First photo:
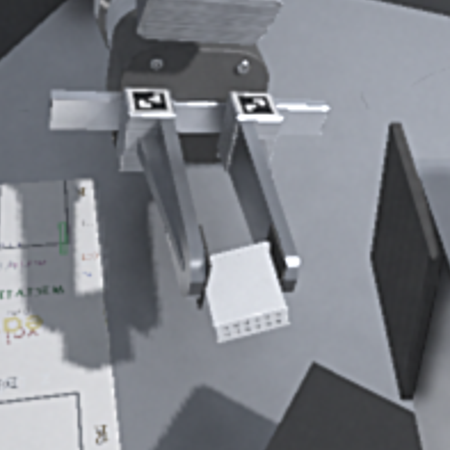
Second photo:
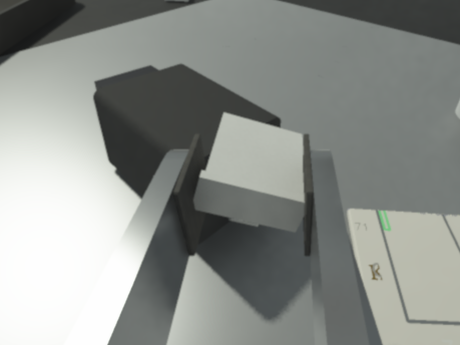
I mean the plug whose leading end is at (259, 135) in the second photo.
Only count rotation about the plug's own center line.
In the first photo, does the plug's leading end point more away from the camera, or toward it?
Toward
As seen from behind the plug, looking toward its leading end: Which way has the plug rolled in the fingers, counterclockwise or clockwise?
Clockwise
